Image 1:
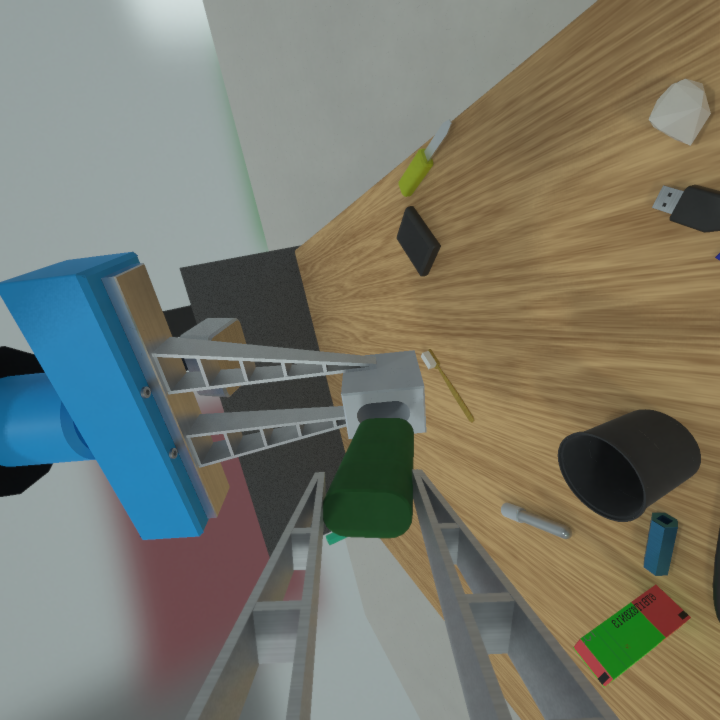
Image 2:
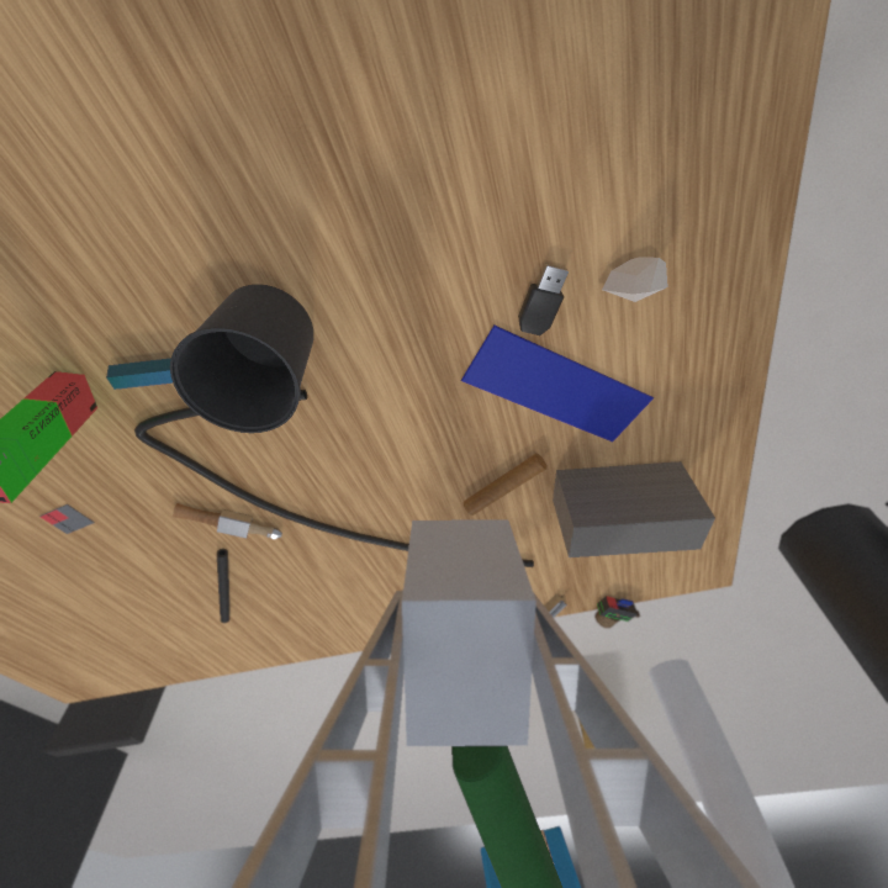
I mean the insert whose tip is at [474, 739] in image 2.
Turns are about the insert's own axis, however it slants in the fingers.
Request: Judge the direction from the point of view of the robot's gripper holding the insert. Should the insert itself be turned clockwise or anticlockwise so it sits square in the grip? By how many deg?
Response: clockwise, 3 deg

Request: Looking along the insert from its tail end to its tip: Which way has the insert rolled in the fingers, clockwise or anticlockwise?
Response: anticlockwise
